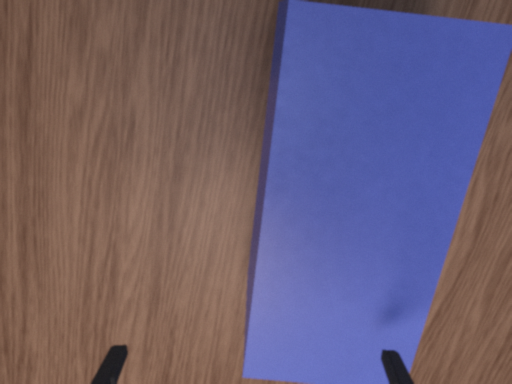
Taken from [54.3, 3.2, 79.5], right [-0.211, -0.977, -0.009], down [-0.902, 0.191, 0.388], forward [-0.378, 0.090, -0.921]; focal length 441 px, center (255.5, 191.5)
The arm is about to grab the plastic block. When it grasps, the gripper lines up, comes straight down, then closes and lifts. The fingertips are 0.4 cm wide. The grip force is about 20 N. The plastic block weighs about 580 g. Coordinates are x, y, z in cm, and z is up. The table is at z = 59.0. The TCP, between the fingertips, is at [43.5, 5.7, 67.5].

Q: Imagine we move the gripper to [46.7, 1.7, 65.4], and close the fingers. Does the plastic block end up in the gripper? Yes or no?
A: Yes

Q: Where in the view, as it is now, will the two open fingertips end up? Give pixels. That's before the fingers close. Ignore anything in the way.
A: [222, 219] and [470, 224]
